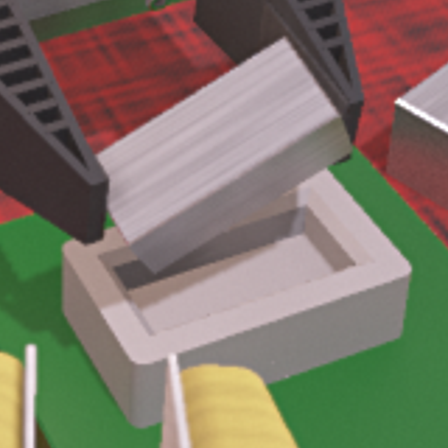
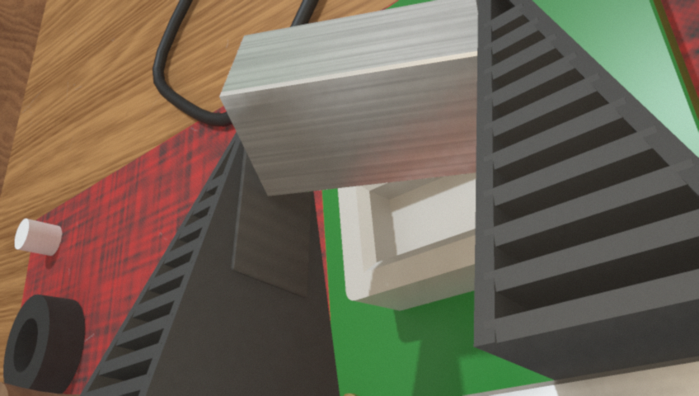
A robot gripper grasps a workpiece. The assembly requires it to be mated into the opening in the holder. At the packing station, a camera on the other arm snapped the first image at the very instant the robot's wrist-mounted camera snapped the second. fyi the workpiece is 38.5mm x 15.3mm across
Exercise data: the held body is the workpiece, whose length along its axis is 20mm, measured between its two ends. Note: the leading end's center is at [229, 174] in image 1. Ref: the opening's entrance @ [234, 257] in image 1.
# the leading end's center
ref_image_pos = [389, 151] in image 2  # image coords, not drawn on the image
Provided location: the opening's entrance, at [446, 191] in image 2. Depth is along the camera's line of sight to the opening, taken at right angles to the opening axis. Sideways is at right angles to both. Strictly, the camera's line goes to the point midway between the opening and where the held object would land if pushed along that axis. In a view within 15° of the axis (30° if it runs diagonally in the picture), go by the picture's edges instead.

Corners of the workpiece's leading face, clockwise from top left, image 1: [109, 197], [302, 76], [354, 151], [154, 274]
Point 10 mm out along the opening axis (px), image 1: [237, 215]
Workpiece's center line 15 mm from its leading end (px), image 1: [213, 149]
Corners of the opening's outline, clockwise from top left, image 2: [363, 188], [535, 111], [555, 195], [370, 260]
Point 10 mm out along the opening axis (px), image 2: [415, 176]
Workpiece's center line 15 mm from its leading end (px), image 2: [368, 73]
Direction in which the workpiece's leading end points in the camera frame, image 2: [0.24, 0.69, 0.68]
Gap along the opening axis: 20.4 mm
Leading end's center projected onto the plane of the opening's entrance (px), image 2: [456, 186]
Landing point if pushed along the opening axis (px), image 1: [223, 262]
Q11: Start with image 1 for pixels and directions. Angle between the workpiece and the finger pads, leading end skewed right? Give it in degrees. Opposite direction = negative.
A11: 26.2
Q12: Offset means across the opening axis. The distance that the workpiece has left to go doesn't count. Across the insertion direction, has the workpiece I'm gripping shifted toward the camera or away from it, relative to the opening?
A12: It has shifted toward the camera.
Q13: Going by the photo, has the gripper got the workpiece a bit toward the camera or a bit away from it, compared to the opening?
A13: A bit toward the camera, 1.4 mm.
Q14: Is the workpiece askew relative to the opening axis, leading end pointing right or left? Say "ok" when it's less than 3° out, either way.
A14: Right
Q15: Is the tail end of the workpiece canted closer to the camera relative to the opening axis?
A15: Yes
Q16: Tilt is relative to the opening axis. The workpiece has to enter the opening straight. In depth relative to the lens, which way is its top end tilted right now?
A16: Toward the lens
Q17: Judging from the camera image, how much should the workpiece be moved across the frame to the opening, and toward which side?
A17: 1.7 mm toward the right
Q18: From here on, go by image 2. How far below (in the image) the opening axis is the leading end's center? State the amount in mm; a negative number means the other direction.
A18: -1.7
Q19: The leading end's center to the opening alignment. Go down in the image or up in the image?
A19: Down
